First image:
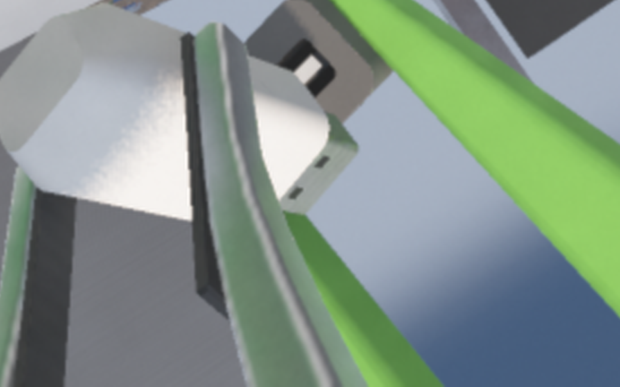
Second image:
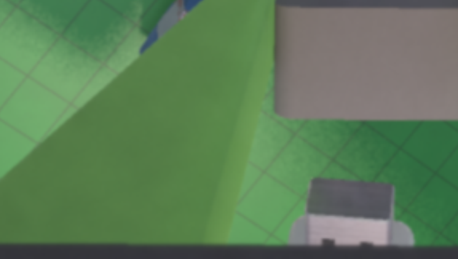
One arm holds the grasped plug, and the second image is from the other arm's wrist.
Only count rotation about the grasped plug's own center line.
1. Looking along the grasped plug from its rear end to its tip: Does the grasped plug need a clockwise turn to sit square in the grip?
yes
